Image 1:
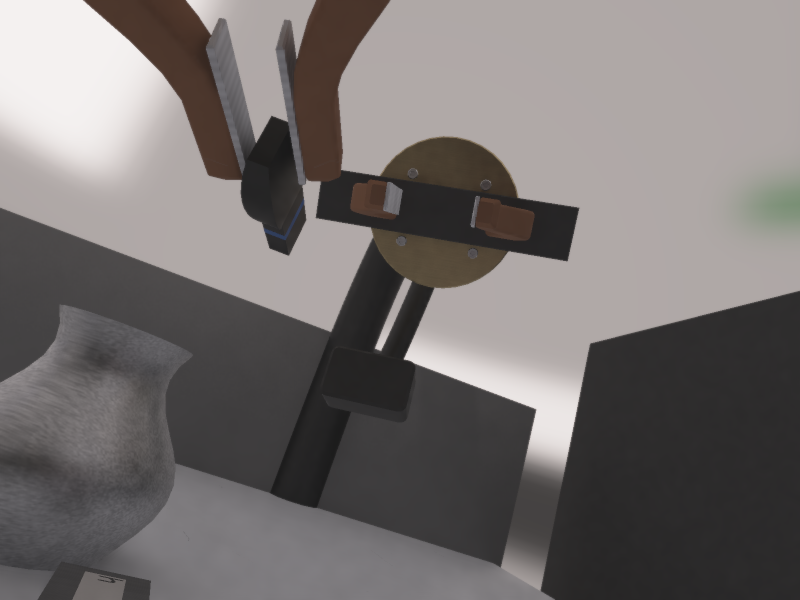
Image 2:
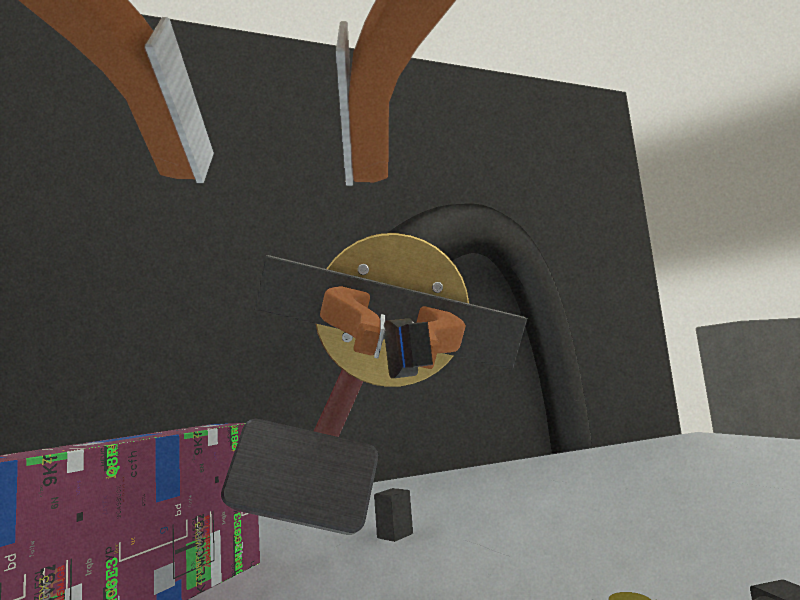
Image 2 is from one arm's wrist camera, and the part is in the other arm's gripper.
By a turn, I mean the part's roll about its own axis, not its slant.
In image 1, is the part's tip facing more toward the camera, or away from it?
away
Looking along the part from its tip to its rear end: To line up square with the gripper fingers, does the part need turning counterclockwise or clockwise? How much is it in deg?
20° clockwise
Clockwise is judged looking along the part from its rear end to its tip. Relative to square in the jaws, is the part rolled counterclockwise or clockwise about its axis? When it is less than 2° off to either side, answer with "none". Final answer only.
clockwise
